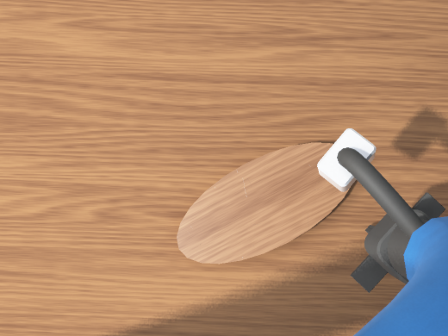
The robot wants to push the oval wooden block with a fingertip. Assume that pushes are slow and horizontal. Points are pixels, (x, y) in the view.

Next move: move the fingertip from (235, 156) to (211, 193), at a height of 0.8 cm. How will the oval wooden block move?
It slides, and turns counterclockwise by about 10° (seen from above).
